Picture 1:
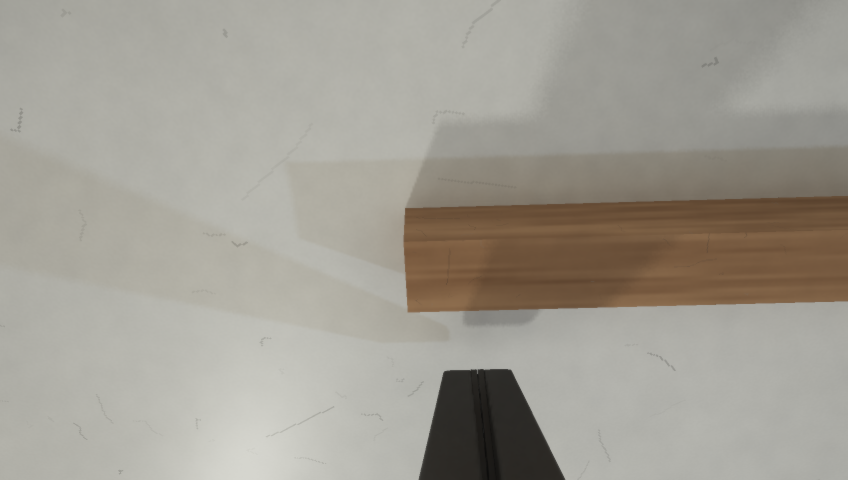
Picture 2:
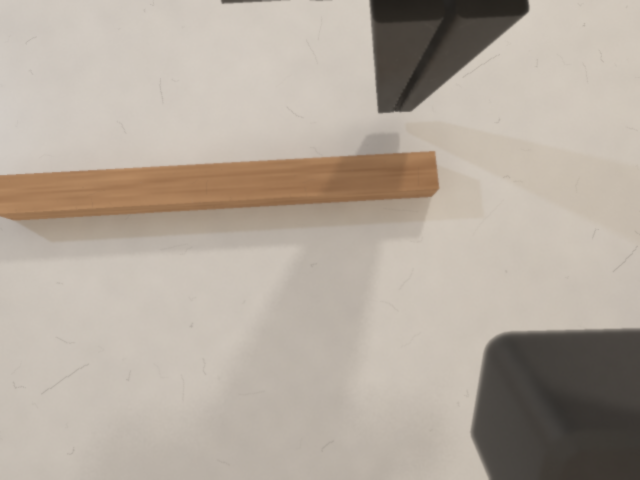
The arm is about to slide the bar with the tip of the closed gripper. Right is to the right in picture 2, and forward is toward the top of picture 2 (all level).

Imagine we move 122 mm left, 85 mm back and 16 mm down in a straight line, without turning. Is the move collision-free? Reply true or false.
false
